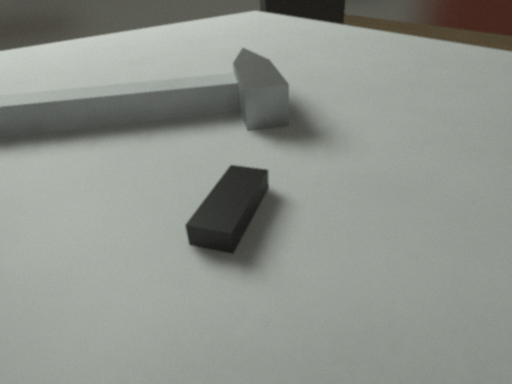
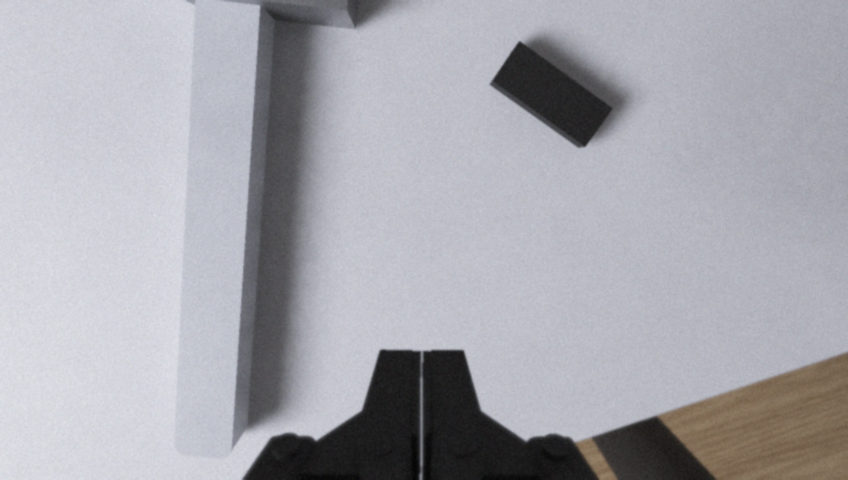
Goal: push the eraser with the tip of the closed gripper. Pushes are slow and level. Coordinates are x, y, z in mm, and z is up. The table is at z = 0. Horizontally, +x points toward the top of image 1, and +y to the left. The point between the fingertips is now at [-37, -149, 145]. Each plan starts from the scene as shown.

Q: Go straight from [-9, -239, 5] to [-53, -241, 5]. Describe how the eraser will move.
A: It slides along with almost no turn.

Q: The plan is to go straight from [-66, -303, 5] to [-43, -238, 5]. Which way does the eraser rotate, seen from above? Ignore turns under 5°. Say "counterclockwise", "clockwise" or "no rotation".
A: counterclockwise

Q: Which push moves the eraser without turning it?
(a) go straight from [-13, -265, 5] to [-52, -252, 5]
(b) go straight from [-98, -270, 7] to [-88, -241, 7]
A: (a)

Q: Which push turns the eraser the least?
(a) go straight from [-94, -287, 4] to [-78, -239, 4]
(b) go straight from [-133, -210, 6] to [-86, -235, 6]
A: (b)

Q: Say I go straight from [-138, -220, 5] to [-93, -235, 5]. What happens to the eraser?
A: It slides along with almost no turn.
